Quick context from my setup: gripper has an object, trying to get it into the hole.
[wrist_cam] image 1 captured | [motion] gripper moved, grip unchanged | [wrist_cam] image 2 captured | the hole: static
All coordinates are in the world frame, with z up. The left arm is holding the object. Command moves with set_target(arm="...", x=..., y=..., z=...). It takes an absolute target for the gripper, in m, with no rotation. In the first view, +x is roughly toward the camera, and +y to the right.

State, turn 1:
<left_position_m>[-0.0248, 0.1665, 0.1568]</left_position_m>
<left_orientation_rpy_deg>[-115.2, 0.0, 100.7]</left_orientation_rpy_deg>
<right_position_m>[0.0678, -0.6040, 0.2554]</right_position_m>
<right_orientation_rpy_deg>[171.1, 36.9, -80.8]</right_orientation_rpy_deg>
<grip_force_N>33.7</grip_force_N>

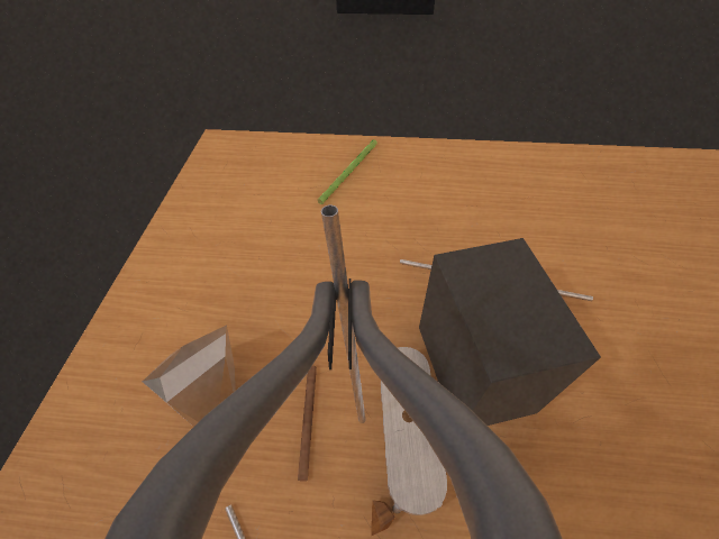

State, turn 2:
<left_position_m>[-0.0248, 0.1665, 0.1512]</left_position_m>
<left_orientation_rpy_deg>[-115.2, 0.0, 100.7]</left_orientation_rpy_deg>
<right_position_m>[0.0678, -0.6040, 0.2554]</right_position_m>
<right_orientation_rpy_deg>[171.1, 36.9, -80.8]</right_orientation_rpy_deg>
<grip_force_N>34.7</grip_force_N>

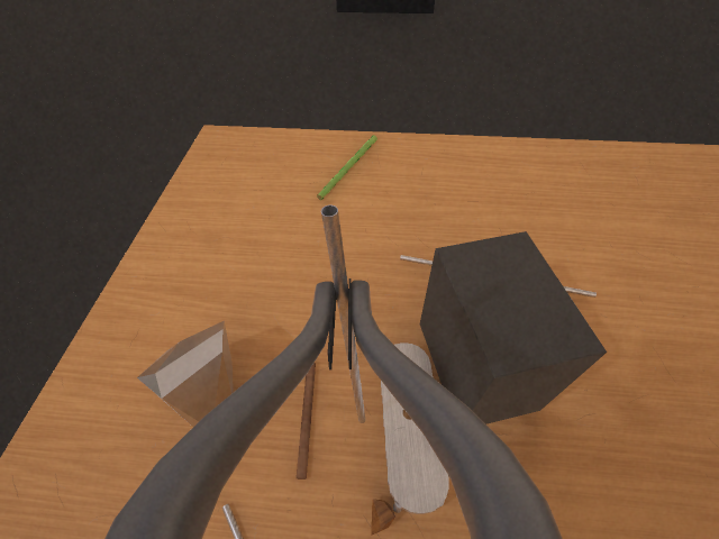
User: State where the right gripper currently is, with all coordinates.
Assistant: [0.0678, -0.6040, 0.2554]
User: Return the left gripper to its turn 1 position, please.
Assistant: set_target(arm="left", x=-0.0248, y=0.1665, z=0.1568)
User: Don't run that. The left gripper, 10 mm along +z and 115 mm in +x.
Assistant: set_target(arm="left", x=0.0902, y=0.1665, z=0.1612)
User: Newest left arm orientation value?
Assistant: [-115.2, 0.0, 100.7]
